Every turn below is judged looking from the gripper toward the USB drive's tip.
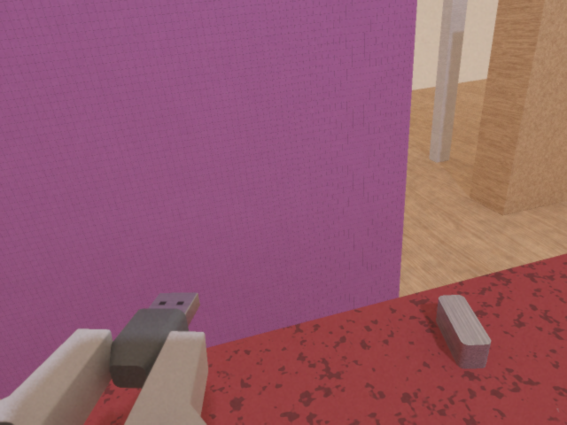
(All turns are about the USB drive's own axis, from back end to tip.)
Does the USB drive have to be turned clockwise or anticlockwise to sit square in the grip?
Clockwise
